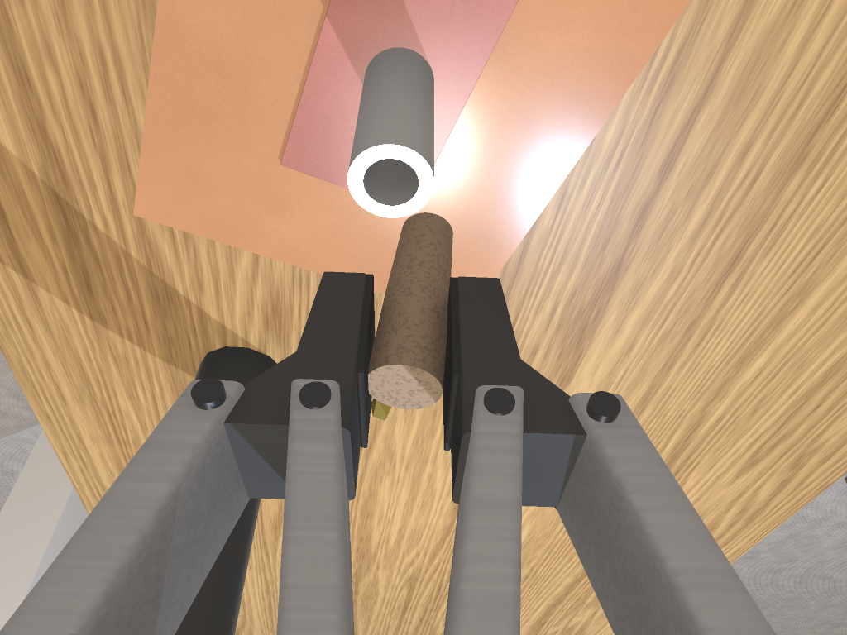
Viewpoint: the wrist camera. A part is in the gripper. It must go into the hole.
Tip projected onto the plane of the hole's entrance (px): (428, 185)
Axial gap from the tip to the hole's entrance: 1.76 cm
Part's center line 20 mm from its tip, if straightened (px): (426, 298)
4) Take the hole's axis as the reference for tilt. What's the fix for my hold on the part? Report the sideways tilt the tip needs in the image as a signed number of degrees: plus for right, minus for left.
-5.3°
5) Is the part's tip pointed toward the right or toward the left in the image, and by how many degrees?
Toward the right, 5.3°
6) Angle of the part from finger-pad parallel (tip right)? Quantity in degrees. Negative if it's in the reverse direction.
5.3
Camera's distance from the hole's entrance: 14.8 cm
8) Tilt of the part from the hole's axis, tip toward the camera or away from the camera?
Toward
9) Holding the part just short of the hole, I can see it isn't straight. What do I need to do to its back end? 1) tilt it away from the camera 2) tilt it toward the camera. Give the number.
2
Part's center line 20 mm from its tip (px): (416, 301)
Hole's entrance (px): (391, 182)
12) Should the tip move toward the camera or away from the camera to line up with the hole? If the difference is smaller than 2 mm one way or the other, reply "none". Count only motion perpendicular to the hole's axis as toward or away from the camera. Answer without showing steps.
none
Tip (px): (427, 232)
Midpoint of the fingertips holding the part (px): (410, 317)
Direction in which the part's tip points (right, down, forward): [0.11, -0.75, 0.65]
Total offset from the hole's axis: 0.86 cm
